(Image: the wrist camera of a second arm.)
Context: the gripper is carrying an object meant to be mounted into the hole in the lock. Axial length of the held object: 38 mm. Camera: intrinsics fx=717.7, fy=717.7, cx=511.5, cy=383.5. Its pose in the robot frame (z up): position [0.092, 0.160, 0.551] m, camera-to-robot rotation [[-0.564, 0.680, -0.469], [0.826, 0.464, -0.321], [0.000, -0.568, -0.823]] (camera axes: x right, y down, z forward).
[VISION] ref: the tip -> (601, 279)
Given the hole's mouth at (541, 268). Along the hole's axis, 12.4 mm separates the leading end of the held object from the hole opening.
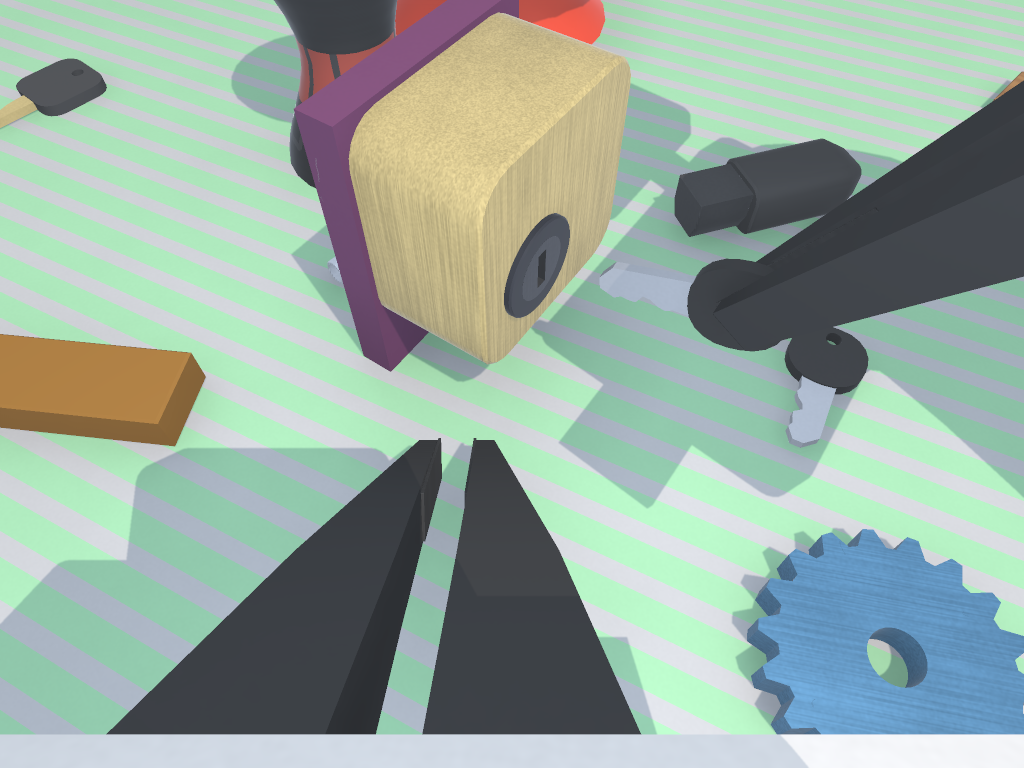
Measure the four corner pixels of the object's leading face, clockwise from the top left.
(603, 271), (603, 281), (599, 287), (599, 277)

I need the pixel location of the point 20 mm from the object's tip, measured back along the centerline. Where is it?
(697, 298)

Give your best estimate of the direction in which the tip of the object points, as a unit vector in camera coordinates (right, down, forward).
[-0.88, -0.24, 0.40]

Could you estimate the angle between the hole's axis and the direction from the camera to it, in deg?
69°

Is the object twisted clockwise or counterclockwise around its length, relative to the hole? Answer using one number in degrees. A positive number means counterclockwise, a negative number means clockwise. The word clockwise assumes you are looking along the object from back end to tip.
-5

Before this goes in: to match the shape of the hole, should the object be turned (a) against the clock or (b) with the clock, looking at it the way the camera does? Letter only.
a

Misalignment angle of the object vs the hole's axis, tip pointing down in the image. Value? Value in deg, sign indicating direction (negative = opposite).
14

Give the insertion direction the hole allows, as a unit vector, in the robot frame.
[0.00, -1.00, 0.00]

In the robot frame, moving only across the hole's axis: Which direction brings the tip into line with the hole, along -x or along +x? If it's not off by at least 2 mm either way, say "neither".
+x

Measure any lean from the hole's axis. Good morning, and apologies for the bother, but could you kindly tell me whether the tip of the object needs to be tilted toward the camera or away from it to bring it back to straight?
Toward

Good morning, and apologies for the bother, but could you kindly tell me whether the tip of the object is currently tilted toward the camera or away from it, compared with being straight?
Away

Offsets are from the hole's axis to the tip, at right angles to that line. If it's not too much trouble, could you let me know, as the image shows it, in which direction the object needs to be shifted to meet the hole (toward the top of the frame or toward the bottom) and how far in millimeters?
Toward the bottom of the frame, 3 mm

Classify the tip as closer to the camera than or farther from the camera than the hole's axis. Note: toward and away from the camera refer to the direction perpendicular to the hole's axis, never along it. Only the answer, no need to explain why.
farther

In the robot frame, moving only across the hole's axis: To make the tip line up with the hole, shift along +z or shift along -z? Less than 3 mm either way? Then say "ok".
ok

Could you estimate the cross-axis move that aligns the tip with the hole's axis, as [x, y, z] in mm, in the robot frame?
[3.5, 0.0, -1.2]

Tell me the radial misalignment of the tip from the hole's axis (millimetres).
4 mm
